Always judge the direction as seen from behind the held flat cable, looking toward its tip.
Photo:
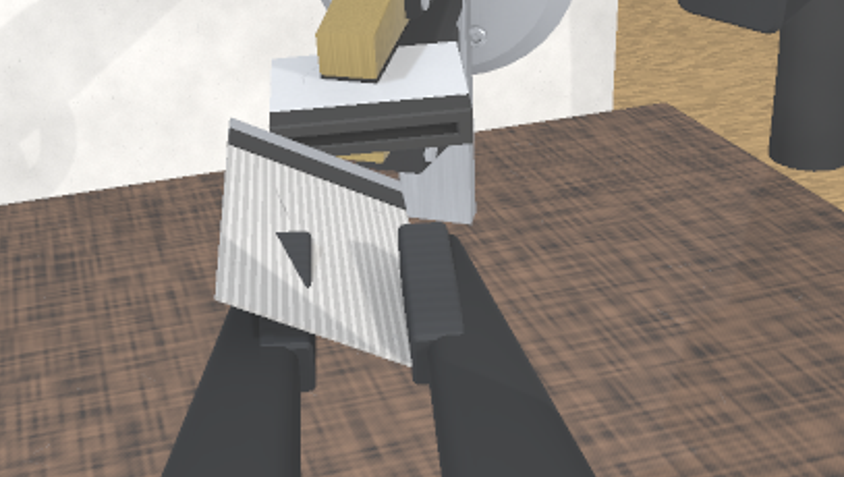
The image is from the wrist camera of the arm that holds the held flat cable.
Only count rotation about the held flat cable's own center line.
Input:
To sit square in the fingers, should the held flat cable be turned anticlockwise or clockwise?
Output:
Anticlockwise
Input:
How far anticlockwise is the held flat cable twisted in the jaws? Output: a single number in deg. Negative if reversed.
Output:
-27
